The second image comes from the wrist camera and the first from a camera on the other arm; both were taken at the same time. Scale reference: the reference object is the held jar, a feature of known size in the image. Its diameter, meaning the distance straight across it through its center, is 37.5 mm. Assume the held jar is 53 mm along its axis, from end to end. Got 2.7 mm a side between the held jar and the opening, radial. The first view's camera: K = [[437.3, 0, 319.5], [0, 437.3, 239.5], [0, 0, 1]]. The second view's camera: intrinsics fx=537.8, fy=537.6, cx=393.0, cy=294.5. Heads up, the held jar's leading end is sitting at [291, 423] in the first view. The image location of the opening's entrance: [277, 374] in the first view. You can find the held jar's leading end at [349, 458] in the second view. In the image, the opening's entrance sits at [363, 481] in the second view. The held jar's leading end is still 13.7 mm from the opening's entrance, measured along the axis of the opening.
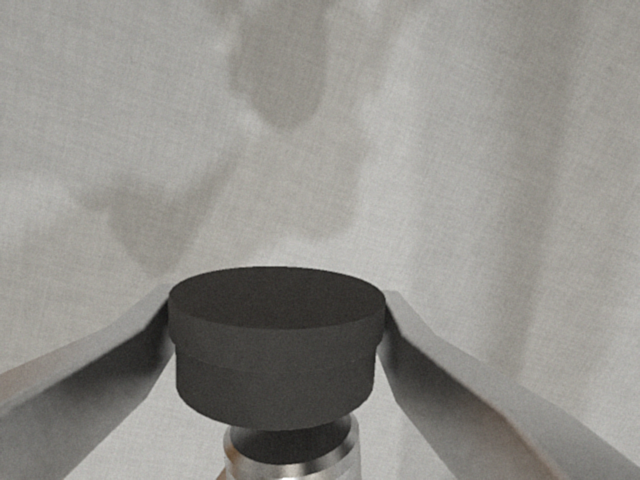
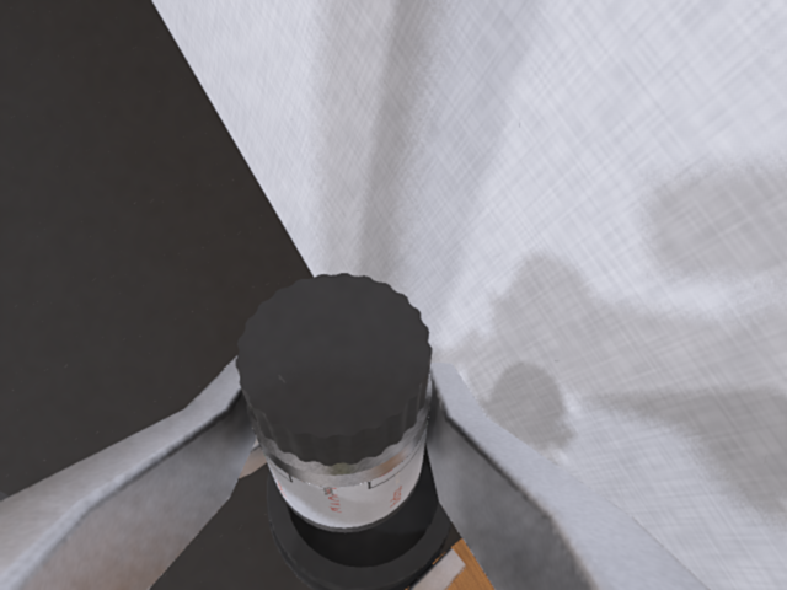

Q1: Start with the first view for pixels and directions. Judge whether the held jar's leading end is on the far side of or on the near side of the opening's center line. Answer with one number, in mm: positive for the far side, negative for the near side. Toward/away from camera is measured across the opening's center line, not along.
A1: -1.6
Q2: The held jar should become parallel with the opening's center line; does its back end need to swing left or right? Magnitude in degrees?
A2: left, 6 deg
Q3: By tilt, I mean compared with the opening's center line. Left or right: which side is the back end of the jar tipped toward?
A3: Right
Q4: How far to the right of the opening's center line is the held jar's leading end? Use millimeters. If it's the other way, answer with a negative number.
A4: 4.3
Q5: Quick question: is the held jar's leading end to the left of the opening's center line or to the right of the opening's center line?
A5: right
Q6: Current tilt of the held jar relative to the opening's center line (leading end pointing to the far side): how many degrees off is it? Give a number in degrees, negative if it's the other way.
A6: -1
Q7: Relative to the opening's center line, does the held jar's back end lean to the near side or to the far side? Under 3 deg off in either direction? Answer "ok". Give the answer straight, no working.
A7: ok
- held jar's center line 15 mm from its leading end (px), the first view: [294, 471]
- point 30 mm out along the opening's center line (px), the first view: [273, 472]
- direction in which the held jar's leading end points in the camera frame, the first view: [-0.06, -0.98, -0.19]
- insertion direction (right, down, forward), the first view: [0.05, -0.99, -0.16]
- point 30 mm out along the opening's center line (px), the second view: [366, 447]
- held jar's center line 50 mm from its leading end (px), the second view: [335, 354]
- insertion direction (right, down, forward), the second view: [-0.07, 0.55, 0.83]
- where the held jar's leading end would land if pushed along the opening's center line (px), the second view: [349, 472]
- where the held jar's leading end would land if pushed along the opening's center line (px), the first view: [292, 376]
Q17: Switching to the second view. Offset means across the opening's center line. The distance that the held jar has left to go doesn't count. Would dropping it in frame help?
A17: Yes
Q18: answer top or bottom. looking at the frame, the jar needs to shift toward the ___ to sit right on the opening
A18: bottom
